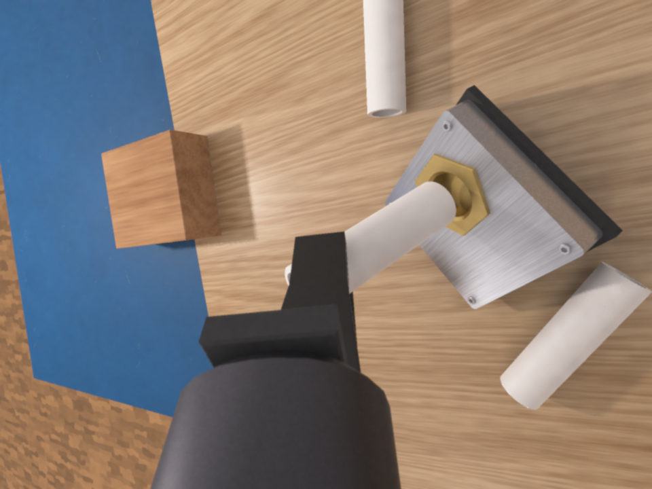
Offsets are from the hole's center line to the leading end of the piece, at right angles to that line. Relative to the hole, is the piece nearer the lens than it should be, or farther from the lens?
Farther
